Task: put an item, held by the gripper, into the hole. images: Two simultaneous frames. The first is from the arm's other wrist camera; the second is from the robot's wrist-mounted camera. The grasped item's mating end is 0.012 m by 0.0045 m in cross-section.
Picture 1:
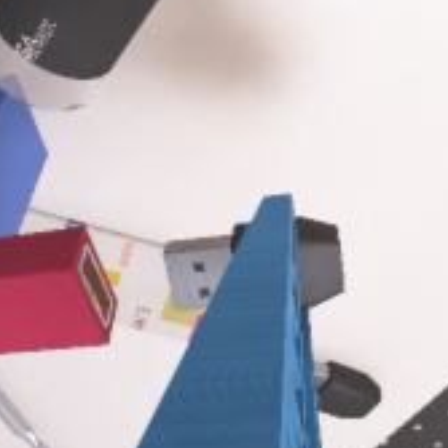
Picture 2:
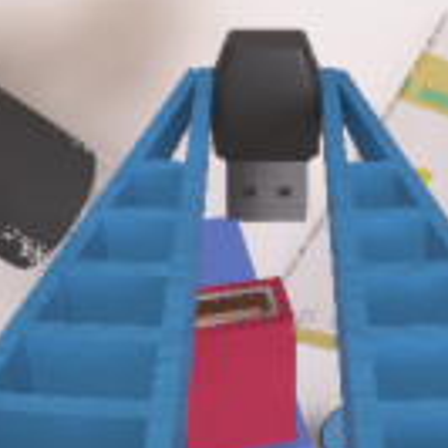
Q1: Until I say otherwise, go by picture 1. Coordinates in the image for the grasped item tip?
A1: [171, 276]

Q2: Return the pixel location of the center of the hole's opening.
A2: [96, 286]

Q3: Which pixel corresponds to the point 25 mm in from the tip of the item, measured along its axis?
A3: [314, 261]

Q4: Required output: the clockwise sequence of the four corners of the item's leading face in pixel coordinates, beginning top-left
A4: [165, 240], [179, 297], [176, 312], [161, 253]

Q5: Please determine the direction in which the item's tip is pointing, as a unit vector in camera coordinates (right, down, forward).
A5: [-0.99, 0.11, 0.06]

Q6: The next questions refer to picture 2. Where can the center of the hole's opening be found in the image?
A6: [227, 307]

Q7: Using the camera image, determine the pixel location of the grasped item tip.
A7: [266, 213]

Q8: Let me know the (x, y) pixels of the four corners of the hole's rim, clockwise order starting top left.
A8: [183, 302], [265, 290], [272, 311], [188, 324]

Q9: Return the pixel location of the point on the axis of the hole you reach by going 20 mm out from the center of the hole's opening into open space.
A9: [221, 200]

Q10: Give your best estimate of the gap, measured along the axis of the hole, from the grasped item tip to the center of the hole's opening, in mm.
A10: 9.5 mm

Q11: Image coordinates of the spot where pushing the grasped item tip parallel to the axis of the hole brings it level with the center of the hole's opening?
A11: [268, 261]

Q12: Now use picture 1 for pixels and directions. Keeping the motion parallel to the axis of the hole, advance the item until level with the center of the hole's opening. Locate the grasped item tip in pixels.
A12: [119, 282]

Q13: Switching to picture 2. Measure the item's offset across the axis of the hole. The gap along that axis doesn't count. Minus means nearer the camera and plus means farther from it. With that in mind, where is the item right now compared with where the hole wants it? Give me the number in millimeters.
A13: +10.3 mm

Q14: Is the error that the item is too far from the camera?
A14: Yes

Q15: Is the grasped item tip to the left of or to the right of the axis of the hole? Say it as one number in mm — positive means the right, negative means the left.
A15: 6.4

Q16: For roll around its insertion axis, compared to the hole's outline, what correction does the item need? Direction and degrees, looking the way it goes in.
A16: Counterclockwise 12°

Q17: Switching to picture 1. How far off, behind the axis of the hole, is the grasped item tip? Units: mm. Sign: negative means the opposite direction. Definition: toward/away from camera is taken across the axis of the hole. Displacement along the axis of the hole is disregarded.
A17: 12.1

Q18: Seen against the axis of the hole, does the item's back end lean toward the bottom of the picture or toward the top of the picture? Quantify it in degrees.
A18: 0°
